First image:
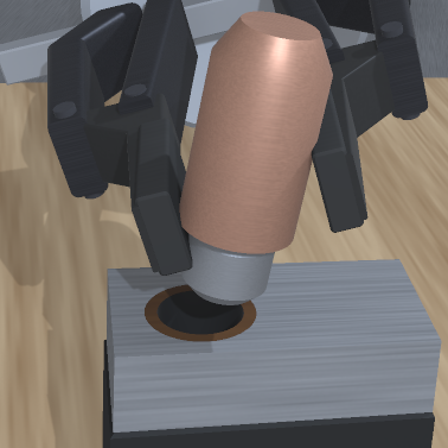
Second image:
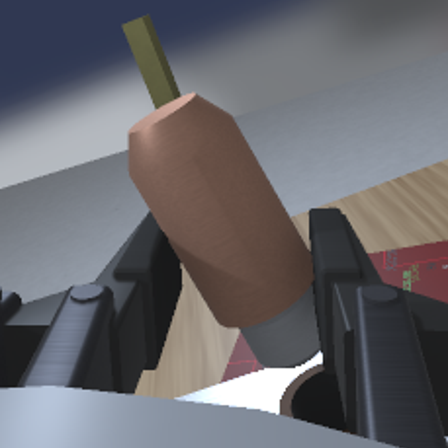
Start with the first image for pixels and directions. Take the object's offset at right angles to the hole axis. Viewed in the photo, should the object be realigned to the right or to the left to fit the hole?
Left

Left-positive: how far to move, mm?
3.8 mm

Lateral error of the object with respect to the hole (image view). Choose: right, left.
Right

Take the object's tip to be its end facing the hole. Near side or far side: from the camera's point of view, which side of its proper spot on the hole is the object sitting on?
Near side

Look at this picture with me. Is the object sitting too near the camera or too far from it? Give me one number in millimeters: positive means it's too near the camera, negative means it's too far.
+5.5 mm

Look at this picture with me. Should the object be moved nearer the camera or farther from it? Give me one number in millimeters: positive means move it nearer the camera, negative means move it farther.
-5.5 mm

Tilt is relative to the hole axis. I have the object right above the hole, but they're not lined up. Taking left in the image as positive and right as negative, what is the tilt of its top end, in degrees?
-9°

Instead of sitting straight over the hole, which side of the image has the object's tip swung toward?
Left

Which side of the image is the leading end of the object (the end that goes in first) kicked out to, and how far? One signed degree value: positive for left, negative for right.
9°
